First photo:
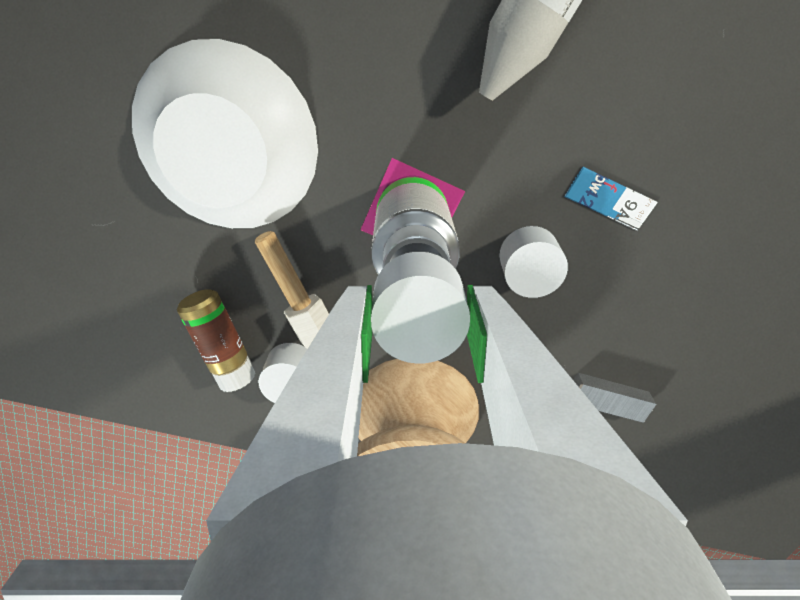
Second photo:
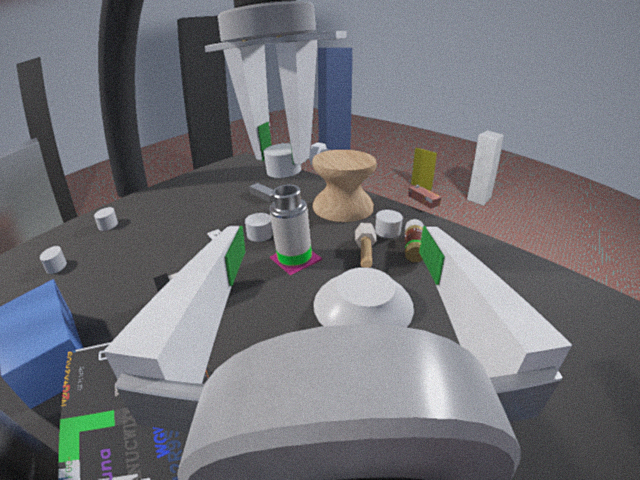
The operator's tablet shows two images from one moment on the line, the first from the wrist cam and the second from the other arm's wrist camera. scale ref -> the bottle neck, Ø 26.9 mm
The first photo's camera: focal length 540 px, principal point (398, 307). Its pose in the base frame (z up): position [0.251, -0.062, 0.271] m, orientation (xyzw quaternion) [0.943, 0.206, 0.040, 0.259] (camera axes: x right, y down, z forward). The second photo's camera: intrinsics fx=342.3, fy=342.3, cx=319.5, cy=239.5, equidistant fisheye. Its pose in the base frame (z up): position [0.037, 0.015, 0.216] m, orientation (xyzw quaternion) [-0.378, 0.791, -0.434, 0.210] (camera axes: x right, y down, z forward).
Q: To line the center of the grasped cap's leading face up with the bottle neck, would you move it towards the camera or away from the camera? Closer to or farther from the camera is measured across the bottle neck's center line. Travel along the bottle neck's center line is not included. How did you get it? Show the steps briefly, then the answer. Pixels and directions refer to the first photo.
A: The first photo: leading end at (418, 293), bottle neck at (416, 269)
The second photo: leading end at (284, 170), bottle neck at (286, 190)
Let g be the gap along the axis, d the offset away from the first photo's camera, and s the offset to the right in the first photo
s ≈ -0.2 mm
In the first photo it looks 8.4 mm out along the axis: 0.38 g + 0.93 d = 8.4
In the second photo it looks 18.6 mm out along the axis: 0.9 g + 0.38 d + 0.22 s = 18.6
Solving: g = 20.4 mm, d = 0.7 mm
=> towards
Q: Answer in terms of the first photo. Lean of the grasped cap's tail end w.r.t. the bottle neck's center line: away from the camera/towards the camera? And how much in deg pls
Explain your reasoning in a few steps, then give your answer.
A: Leading end at (418, 293)
20 mm back along its center line: (420, 319)
If it were straight, that would be at (420, 319)
The difference has a component of 0.0 px away from the camera
At about 2.76 px/mm, that's 0.0 / 2.76 = 0.0 mm
Its tail end leans asin(0.0 / 20) = 0° that way
=> 0°
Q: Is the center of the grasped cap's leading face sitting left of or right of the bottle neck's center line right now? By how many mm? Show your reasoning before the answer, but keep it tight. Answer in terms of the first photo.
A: Leading end at (418, 293), bottle neck at (416, 269)
Gap along the axis ≈ 20.6 mm
Pushed straight on, it lands at (416, 271)
Its miss has a component of 0.5 px left
Scale that way ≈ 2.58 px/mm
Offset = 0.5 / 2.58 = 0.2 mm
=> 0.2 mm left
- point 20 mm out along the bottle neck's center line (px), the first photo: (418, 290)
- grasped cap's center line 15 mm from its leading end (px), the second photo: (282, 155)
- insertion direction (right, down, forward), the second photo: [0.07, 0.82, 0.58]
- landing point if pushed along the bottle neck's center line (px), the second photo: (286, 190)
